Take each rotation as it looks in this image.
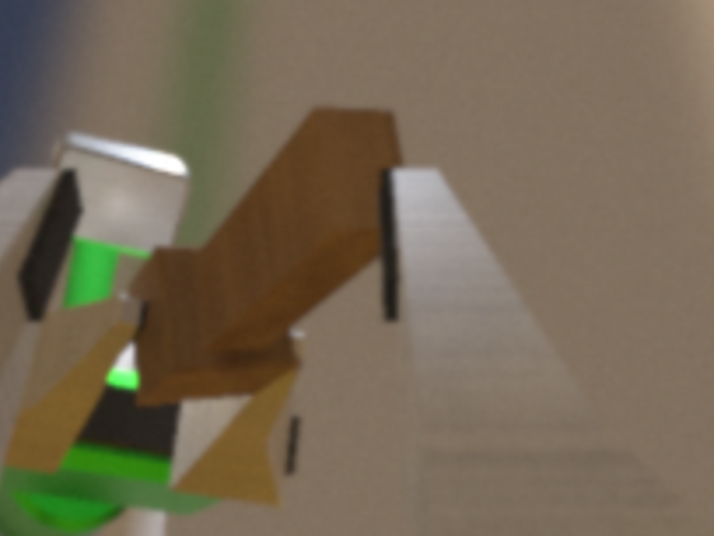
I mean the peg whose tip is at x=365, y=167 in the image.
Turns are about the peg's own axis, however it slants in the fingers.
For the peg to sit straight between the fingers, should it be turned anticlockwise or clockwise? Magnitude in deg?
15° clockwise
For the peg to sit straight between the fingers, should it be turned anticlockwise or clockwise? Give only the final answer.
clockwise
